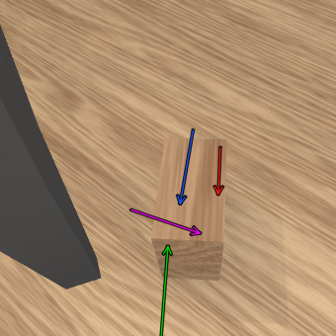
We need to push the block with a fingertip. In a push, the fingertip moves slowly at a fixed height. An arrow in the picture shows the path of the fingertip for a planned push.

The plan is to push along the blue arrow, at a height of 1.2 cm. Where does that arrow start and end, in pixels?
From [193, 129] to [180, 203]

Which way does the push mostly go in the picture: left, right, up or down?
down

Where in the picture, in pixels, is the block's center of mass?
[193, 211]

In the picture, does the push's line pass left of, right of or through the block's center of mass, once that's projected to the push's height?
Left of it

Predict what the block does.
It slides, and turns counterclockwise by about 25° (seen from above).
